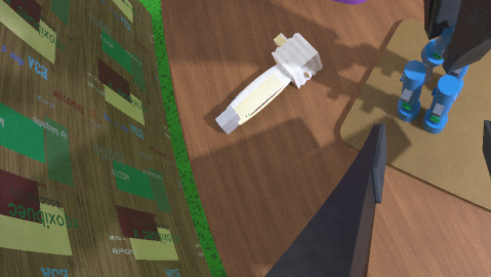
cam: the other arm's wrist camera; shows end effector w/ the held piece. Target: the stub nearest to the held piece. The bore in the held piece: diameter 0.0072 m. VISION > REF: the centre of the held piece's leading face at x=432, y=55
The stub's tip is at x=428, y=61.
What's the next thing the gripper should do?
Tilt the held piece's top 10 deg to the left and 16 deg further from the camera, pivoting on its bottom. Move the held piece 1 mm to the left and 1 mm further from the camera. Then slide it straight on.
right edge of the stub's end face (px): x=435, y=62
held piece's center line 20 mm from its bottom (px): x=442, y=47
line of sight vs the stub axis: 29 deg
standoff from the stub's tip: 8 mm
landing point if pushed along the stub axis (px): x=430, y=62
